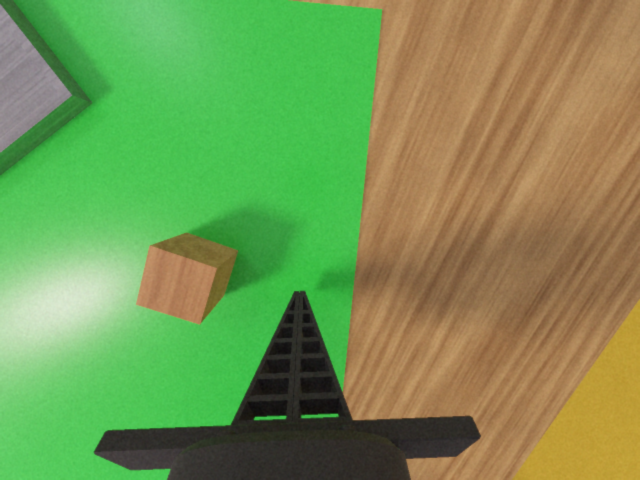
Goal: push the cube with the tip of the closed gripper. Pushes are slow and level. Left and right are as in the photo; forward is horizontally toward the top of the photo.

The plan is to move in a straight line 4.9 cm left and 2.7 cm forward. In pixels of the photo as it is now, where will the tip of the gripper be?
[207, 251]

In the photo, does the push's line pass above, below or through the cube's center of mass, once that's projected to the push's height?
Above it

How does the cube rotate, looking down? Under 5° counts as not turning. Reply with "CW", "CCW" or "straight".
CCW
